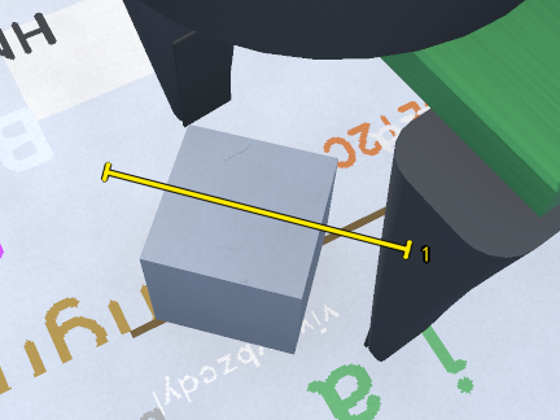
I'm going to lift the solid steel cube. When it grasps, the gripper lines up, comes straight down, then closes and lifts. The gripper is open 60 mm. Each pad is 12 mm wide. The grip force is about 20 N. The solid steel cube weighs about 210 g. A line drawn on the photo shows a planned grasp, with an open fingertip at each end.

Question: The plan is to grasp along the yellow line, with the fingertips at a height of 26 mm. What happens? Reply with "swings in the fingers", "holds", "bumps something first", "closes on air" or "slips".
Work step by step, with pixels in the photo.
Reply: Open fingertips: [106, 171] and [407, 249]
Way in: clear.
The fingers overlap it by 4 mm from their tips.
Width at the pads: 29 mm
Once gripped, the pads press on it head-on.
Weight: about 210 g
Center of mass: [242, 242], 2 mm horizontally from the middle of where it's gripped
The pads can hold that.
Answer: holds
